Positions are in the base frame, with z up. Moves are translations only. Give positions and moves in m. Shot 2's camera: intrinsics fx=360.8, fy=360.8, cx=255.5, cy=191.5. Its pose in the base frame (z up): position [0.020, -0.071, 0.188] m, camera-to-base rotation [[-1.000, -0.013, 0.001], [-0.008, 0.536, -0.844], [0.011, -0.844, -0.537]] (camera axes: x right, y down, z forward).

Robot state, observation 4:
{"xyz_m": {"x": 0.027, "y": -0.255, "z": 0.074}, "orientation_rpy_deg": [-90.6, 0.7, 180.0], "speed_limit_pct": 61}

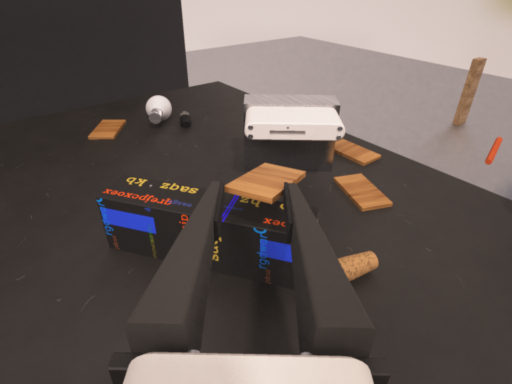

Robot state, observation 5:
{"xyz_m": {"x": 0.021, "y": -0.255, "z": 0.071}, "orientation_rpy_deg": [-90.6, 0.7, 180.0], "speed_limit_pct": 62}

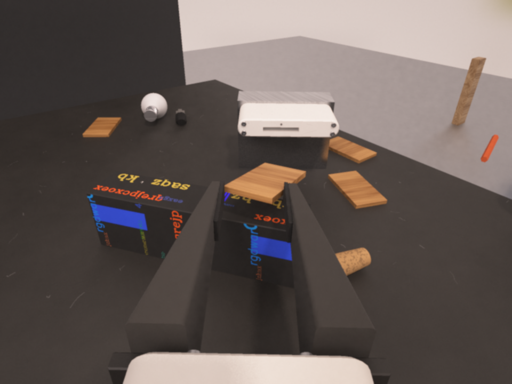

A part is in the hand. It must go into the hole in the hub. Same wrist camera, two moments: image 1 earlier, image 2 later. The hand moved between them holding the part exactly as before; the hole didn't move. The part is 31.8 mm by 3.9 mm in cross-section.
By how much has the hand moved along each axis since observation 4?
{"x": -0.006, "y": 0.000, "z": -0.003}

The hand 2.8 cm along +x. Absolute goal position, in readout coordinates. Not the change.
{"x": 0.049, "y": -0.255, "z": 0.071}

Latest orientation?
[-90.6, 0.7, 180.0]
